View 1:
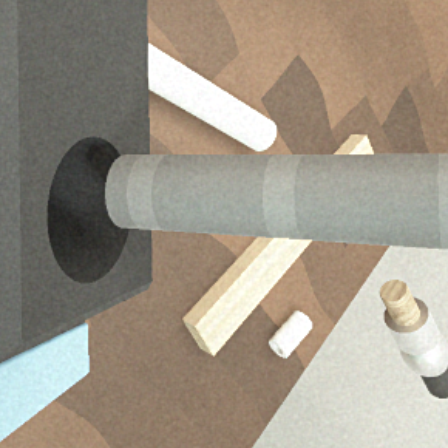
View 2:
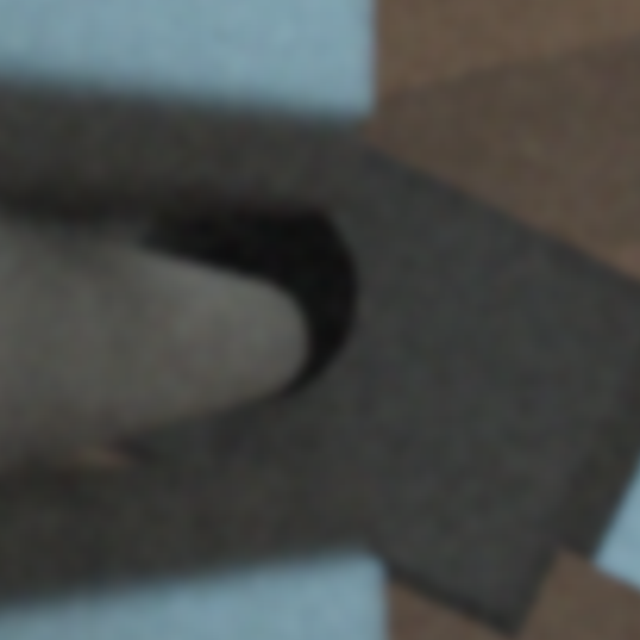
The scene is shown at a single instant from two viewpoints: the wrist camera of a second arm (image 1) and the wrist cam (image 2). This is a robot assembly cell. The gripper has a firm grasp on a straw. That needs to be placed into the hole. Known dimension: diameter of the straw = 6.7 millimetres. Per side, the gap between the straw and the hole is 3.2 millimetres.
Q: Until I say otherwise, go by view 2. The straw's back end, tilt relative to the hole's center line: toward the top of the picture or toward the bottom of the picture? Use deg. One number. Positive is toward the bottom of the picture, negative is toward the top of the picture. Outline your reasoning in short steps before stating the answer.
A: Tip at [244, 340]
50 mm back along its center line: [112, 343]
If it were straight, that would be at [112, 343]
The difference has a component of 0.0 px toward the top of the picture
At about 28.16 px/mm, that's 0.0 / 28.16 = 0.0 mm
Its back end leans asin(0.0 / 50) = 0° that way
Answer: 0
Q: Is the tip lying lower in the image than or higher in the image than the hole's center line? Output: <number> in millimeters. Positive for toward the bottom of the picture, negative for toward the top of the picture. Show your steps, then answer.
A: Tip at [244, 340], hole at [244, 291]
Gap along the axis ≈ 1.8 mm
Pushed straight in, it lands at [247, 340]
Its miss has a component of 48.8 px toward the bottom of the picture
Scale that way ≈ 17.25 px/mm
Offset = 48.8 / 17.25 = 2.8 mm
Answer: 2.8
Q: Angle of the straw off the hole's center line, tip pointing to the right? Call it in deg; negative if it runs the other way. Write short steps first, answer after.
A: Tip at [244, 340]
50 mm back along its center line: [112, 343]
If it were straight, that would be at [112, 343]
The difference has a component of 0.0 px to the left
At about 29.1 px/mm, that's 0.0 / 29.1 = 0.0 mm
Its back end leans asin(0.0 / 50) = 0° that way
Answer: 0
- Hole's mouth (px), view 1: [94, 208]
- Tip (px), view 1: [125, 191]
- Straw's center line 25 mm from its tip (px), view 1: [418, 200]
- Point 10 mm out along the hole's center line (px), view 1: [194, 213]
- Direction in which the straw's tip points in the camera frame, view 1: [-0.89, 0.03, 0.46]
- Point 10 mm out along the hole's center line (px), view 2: [226, 288]
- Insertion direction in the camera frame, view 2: [-0.11, 0.00, 0.99]
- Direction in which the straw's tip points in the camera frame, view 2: [-0.11, 0.00, 0.99]
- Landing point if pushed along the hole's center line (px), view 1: [109, 190]
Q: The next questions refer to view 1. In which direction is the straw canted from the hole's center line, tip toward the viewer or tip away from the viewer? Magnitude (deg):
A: 0 degrees
